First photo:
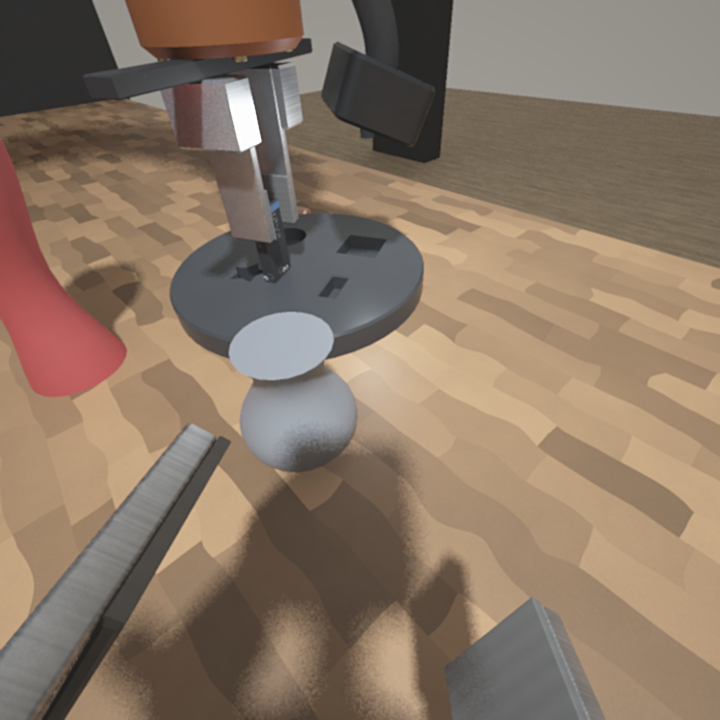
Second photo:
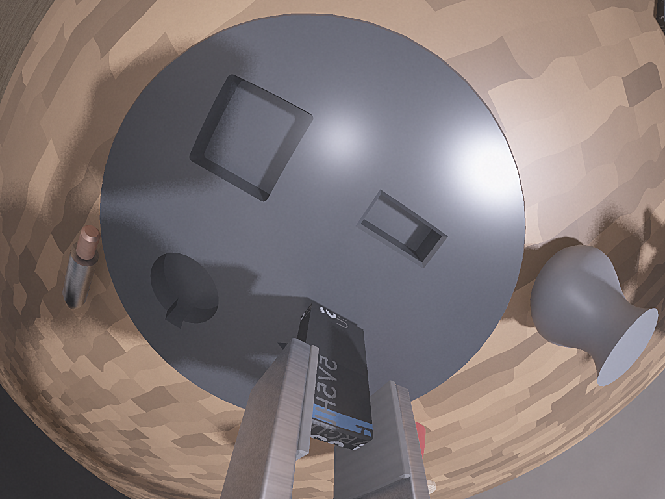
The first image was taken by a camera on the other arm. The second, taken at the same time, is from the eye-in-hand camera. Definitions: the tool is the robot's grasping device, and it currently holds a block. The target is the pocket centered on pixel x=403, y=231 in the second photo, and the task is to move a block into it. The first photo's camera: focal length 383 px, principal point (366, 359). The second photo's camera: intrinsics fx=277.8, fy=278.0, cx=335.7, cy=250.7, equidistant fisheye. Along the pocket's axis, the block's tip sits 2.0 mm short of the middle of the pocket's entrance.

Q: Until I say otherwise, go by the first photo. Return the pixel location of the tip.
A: (278, 272)
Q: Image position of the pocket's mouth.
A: (333, 285)
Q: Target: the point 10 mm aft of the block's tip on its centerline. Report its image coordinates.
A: (274, 256)
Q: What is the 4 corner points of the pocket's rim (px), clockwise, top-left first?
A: (332, 274), (348, 276), (334, 297), (317, 294)
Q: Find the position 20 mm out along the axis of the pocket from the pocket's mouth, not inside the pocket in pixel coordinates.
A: (329, 252)
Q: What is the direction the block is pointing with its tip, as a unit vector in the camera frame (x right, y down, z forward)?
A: [0.04, 0.73, 0.68]
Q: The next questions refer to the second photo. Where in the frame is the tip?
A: (332, 322)
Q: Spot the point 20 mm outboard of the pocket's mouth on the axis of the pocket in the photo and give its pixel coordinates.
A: (423, 263)
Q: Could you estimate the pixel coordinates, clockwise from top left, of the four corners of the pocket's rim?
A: (381, 194), (443, 237), (422, 264), (360, 225)
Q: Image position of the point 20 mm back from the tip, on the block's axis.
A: (330, 370)
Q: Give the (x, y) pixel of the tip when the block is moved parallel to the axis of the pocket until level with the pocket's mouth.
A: (332, 318)
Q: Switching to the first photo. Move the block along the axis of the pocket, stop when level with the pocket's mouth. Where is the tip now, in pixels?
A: (278, 276)
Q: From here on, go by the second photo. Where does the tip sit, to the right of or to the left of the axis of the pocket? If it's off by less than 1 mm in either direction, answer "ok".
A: left
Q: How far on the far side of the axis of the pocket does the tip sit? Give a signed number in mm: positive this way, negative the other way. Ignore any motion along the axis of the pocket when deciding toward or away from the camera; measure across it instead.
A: 24.4
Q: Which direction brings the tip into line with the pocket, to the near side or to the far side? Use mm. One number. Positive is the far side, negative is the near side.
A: -24.4
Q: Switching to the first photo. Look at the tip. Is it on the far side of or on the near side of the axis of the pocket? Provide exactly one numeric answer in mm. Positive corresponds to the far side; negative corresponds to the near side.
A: 18.4
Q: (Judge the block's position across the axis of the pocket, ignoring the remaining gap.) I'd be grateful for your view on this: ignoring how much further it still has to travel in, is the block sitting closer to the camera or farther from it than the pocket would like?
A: farther
